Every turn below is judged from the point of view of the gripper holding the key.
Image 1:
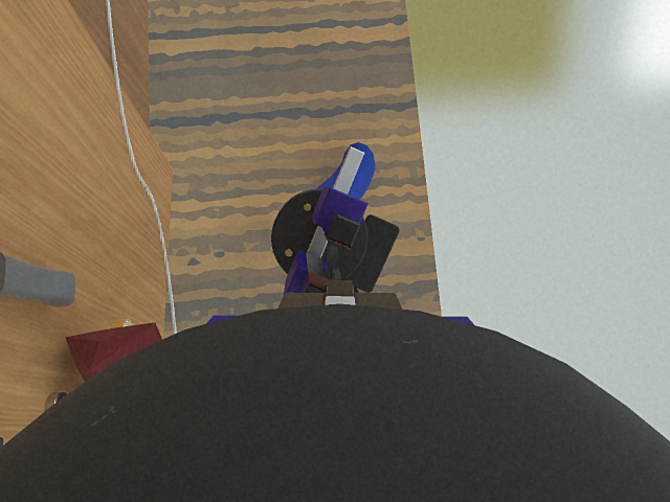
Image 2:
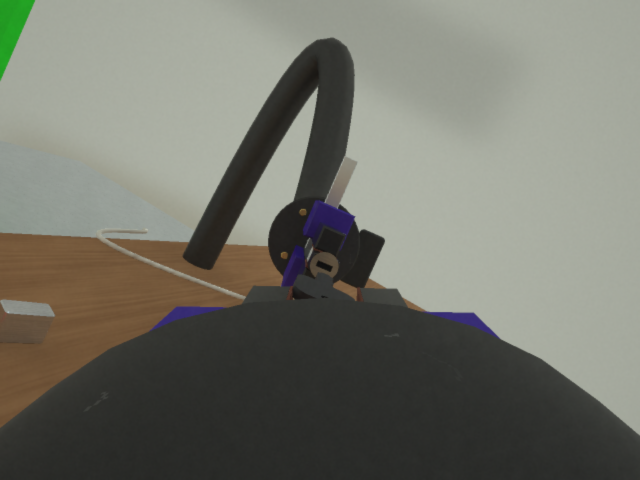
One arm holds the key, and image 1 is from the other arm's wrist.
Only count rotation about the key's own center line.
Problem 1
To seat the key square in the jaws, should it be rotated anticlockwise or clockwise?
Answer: anticlockwise
